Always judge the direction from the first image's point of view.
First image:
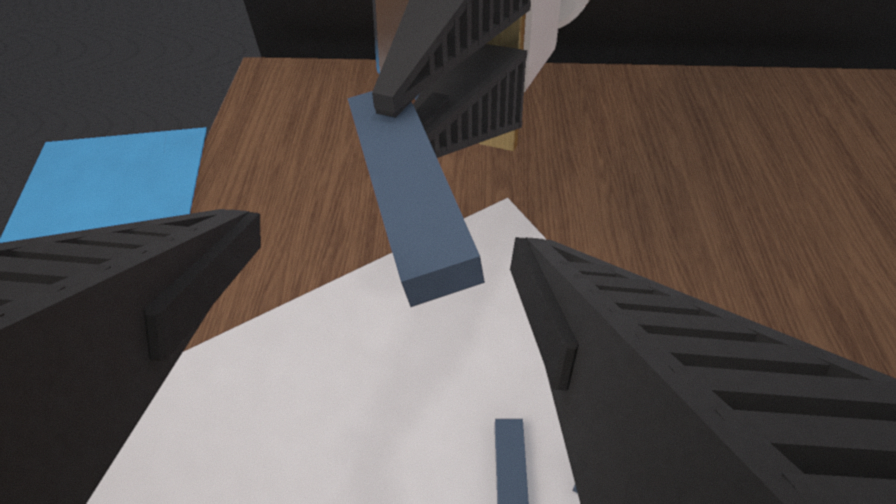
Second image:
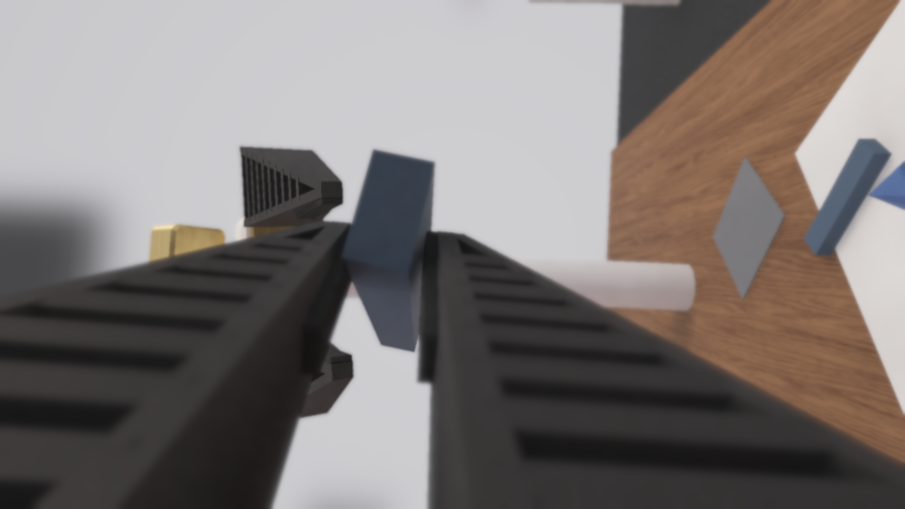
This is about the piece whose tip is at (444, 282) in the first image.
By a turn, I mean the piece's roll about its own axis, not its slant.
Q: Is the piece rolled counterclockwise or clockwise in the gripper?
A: counterclockwise
